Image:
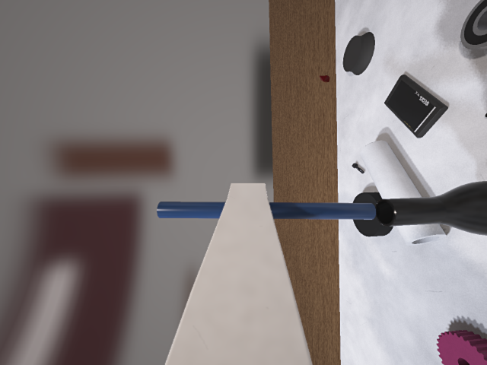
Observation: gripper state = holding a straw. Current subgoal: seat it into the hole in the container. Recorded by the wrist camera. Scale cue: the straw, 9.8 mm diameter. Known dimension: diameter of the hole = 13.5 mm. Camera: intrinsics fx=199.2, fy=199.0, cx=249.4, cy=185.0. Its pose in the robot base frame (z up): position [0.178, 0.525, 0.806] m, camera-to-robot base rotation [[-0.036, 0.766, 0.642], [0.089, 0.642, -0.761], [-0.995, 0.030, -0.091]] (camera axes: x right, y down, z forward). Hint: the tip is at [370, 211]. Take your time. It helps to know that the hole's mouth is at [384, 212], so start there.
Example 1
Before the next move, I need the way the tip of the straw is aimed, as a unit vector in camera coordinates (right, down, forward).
[1.00, 0.01, 0.00]

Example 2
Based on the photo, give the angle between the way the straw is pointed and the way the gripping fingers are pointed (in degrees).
90

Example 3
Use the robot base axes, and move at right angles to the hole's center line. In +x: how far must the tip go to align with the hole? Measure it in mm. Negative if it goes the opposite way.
0

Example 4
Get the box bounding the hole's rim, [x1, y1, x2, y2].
[376, 201, 393, 224]

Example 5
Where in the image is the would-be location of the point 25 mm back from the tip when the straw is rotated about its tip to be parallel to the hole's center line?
[330, 213]

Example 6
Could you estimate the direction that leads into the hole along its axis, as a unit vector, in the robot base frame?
[0.00, 0.00, -1.00]

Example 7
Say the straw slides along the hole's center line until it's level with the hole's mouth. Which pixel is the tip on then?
[382, 210]

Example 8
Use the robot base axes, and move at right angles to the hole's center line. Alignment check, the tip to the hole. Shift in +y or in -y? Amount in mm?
2 mm +y

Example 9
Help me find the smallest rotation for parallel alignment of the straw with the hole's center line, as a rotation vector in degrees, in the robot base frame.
[-5, -2, 0]

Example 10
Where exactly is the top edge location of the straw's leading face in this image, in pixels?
[370, 203]

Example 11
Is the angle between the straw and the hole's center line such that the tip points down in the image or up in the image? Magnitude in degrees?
3° down

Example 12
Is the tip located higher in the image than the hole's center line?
yes

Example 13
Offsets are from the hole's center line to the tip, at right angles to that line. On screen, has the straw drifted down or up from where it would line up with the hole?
Up

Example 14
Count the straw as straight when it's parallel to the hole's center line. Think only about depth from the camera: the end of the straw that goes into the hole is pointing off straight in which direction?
Toward the camera
